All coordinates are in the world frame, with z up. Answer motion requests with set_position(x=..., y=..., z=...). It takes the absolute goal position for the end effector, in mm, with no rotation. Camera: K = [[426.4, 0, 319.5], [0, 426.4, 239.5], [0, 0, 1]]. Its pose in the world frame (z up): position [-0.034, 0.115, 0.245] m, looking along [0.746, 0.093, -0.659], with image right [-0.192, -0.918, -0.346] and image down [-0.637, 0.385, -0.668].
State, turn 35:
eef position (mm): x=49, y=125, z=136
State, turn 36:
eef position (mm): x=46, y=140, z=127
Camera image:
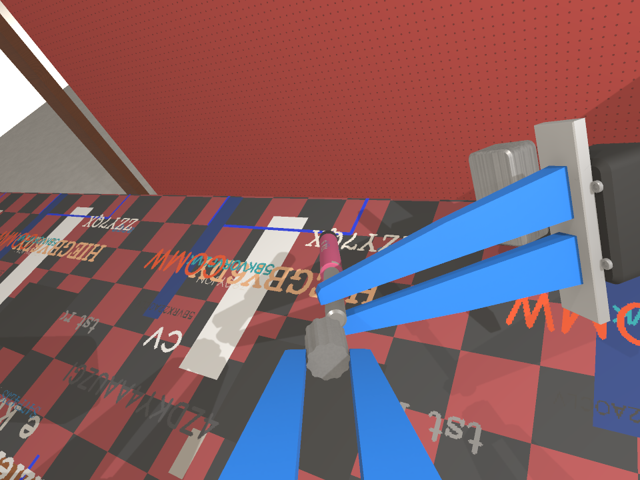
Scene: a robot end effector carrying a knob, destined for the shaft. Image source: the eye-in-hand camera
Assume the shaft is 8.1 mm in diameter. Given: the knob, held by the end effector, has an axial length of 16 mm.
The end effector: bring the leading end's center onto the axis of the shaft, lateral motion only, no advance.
set_position(x=45, y=136, z=125)
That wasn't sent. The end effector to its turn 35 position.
set_position(x=49, y=125, z=136)
